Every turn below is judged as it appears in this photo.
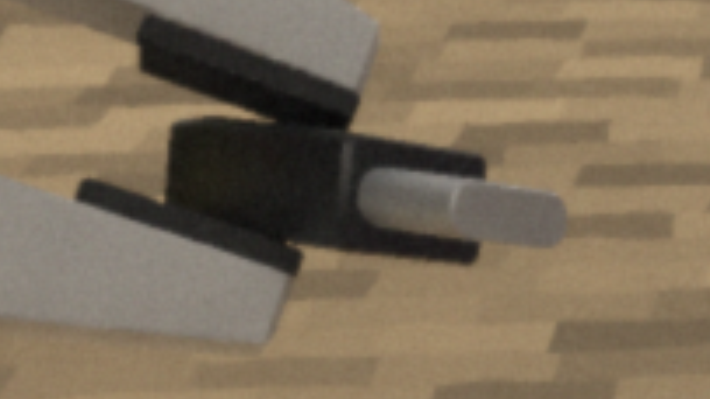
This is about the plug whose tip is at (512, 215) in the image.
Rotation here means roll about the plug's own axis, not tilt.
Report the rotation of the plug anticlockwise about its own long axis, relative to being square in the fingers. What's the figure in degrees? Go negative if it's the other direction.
+16.4

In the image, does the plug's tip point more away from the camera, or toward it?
Toward
